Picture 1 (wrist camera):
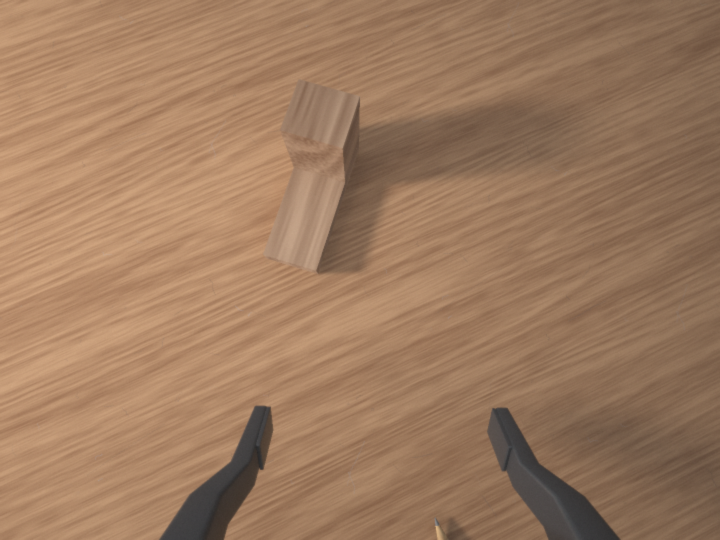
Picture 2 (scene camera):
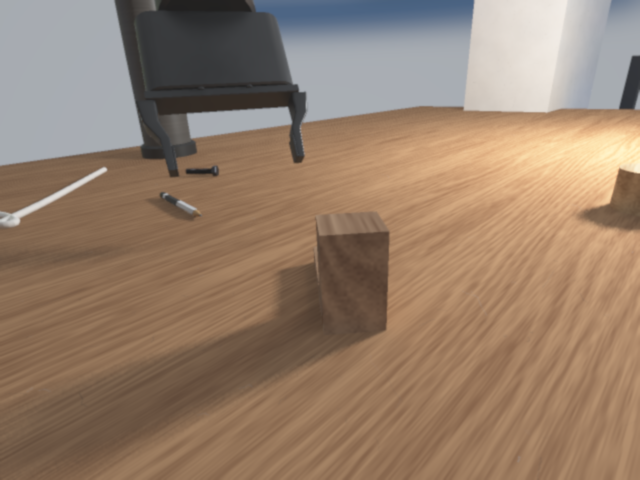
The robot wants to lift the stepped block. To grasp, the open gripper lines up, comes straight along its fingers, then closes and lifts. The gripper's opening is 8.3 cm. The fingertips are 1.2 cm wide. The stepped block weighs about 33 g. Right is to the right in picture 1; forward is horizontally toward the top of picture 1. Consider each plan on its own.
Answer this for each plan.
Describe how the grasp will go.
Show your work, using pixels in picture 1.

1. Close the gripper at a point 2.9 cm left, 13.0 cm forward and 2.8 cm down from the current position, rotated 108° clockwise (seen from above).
Open fingertips: (290, 213) and (345, 70)
Their height above the table: 2.6 cm
Way in: clear.
The fingers overlap it by 2.7 cm from their tips.
Width at the pads: 2.6 cm
Once gripped, the pads press on it head-on.
Weight: about 33 g
Center of mass: (318, 165)
The pads can hold that.
Answer: It's held firmly, and lifts cleanly.

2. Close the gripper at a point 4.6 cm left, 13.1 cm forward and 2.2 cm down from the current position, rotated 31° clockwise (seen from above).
Open fingertips: (214, 92) and (354, 174)
Their height above the table: 3.2 cm
Way in: clear.
The fingers overlap it by 1.8 cm from their tips.
Width at the pads: 3.2 cm
Once gripped, the pads press on it about 10° from head-on.
Weight: about 33 g
Center of mass: (318, 165)
The pads can hold that.
Answer: It's held firmly, and lifts cleanly.

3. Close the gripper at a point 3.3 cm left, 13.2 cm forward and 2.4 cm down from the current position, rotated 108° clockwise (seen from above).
Open fingertips: (280, 206) and (336, 61)
Their height above the table: 3.0 cm
Way in: clear.
The fingers overlap it by 2.0 cm from their tips.
Width at the pads: 2.6 cm
Once gripped, the pads press on it head-on.
Weight: about 33 g
Center of mass: (318, 165)
The pads can hold that.
Answer: It's held firmly, and lifts cleanly.
